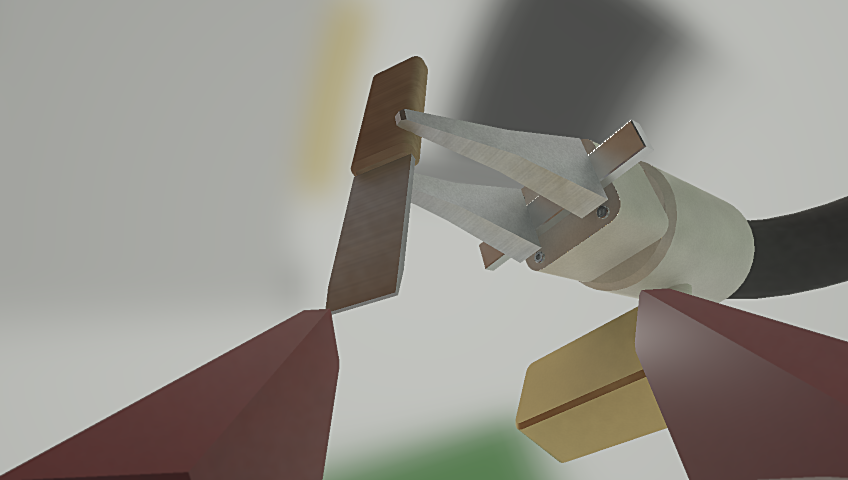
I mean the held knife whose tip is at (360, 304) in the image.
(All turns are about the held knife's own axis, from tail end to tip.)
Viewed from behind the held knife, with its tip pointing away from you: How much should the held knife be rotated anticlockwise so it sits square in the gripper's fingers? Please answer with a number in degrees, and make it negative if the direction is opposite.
-27
